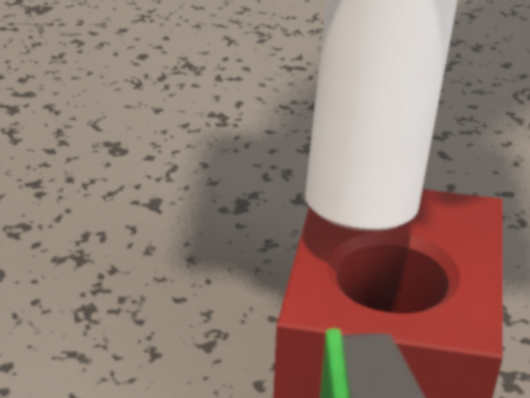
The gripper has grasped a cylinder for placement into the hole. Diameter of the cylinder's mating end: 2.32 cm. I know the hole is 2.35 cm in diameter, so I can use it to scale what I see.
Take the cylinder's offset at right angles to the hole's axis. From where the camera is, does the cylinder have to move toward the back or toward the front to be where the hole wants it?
front
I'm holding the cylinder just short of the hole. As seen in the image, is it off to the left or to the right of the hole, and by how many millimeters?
To the left, 8 mm
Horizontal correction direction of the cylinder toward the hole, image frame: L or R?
R
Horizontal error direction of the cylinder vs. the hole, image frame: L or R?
L
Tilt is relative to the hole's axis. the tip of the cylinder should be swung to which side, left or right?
right
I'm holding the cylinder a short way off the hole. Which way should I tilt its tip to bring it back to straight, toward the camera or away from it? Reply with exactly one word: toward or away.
away
